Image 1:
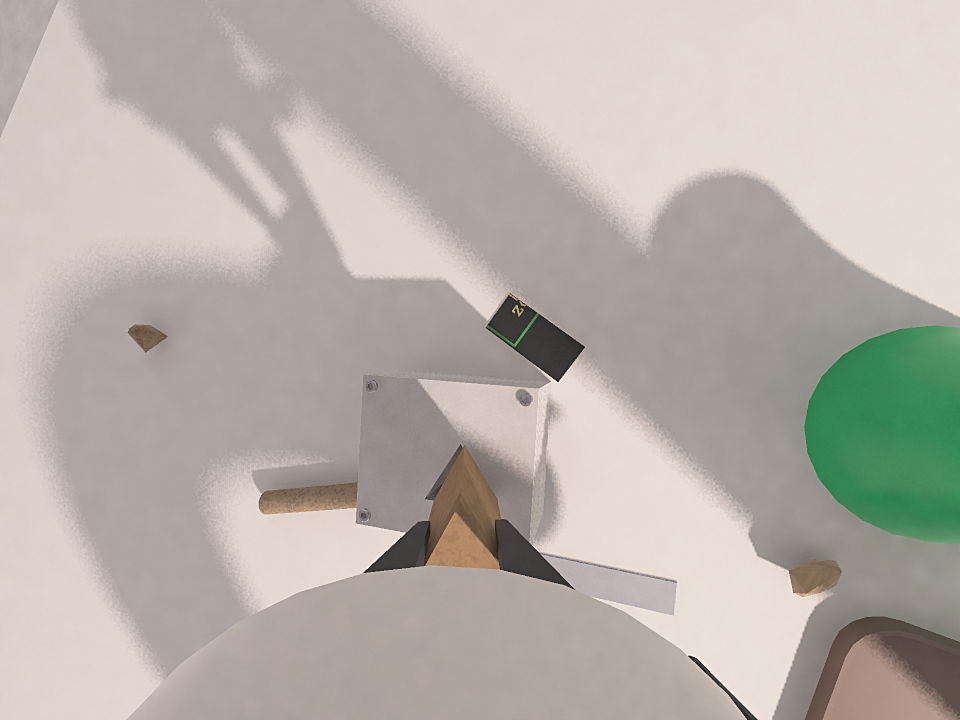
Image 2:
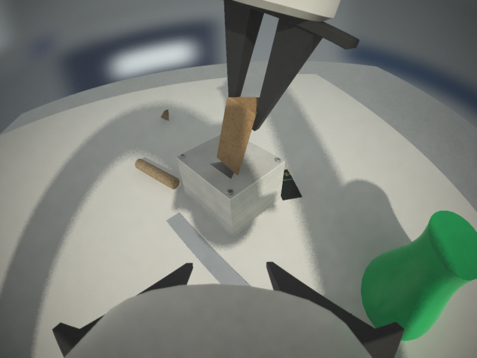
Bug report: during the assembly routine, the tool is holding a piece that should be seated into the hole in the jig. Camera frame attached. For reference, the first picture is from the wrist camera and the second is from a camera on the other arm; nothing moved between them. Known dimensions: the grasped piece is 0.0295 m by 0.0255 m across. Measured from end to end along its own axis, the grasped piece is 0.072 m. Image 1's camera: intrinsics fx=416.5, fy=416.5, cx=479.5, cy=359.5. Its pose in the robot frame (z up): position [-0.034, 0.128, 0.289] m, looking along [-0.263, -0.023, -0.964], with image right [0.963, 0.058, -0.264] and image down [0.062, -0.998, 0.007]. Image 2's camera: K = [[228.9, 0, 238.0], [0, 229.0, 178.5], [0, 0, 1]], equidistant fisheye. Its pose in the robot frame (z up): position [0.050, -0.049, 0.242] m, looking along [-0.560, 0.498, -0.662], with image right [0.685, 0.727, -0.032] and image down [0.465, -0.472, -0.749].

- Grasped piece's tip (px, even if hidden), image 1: [465, 480]
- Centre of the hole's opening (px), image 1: [458, 484]
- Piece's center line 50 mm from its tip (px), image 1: [462, 522]
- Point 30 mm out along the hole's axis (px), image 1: [435, 505]
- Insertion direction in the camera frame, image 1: [0.26, -0.01, 0.96]
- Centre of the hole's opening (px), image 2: [227, 166]
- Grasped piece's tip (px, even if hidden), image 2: [232, 163]
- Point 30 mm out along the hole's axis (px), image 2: [225, 141]
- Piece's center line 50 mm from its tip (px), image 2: [242, 124]
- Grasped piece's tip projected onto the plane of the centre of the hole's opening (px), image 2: [233, 166]
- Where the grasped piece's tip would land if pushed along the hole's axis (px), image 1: [468, 477]
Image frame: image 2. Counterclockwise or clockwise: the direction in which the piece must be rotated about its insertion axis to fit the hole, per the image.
clockwise
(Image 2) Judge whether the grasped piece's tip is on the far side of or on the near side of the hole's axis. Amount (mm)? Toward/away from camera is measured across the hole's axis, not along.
Near side, 1.3 mm
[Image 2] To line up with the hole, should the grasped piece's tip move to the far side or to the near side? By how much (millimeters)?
Far side, 1.3 mm
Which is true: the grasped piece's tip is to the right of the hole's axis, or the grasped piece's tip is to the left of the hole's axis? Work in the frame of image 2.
Right
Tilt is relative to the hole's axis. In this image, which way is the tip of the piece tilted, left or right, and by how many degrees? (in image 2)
Left, 11 degrees
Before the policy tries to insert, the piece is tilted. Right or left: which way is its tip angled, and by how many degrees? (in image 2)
Left, 11 degrees
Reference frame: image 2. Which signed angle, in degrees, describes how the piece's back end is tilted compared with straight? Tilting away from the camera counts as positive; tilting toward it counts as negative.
-12°
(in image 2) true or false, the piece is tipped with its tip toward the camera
false
